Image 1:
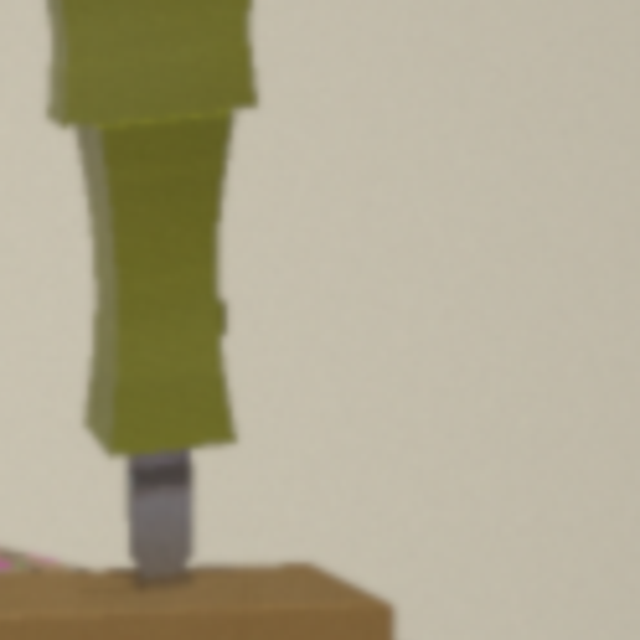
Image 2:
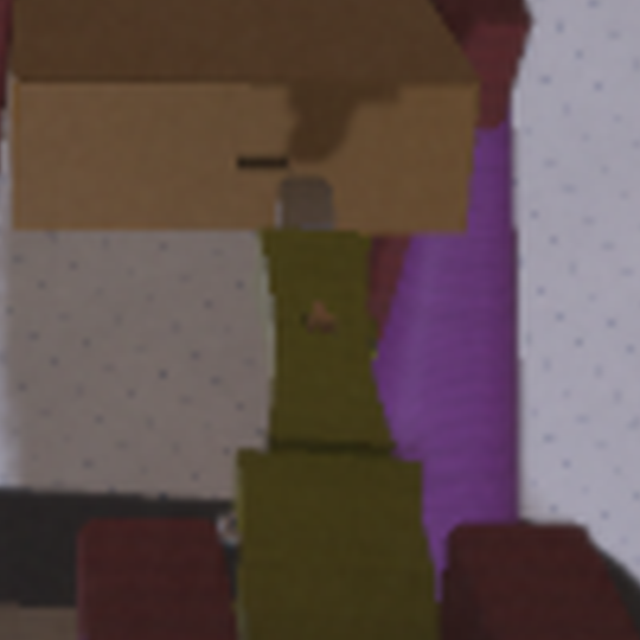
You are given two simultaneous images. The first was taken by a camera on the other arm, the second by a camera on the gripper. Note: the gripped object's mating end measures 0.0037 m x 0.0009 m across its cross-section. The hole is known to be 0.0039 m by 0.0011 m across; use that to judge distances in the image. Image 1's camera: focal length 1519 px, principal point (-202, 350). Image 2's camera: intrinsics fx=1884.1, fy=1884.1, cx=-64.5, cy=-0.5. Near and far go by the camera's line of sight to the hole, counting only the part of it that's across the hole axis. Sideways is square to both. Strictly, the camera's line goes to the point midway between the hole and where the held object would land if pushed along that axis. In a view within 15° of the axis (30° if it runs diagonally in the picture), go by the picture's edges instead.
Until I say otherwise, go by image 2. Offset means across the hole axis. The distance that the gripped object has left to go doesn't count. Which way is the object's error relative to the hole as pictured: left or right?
Right
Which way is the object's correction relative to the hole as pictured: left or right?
Left
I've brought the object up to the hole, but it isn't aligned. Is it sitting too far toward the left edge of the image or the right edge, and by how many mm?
The right edge, 2.3 mm
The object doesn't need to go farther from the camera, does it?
No, it doesn't.
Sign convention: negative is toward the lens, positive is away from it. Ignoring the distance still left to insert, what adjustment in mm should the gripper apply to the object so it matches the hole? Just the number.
-1.6
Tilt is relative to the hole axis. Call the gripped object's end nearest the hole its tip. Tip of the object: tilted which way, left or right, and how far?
9° to the right
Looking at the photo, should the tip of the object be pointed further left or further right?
It should be pointed further left.
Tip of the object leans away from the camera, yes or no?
No
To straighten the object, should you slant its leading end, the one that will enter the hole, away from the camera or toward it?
away
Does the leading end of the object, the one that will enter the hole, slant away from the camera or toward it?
toward
